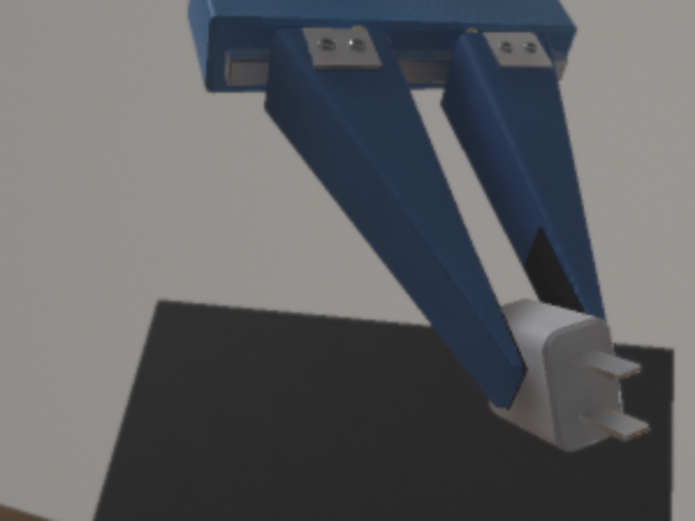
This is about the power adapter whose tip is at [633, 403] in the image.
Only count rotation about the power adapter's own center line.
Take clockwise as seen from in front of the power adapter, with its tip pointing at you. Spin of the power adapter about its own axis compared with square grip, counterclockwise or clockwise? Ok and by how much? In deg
Counterclockwise, 5.9 deg
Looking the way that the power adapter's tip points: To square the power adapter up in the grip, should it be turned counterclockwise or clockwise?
Counterclockwise
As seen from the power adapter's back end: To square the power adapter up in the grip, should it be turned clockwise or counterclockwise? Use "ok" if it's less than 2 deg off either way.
Counterclockwise
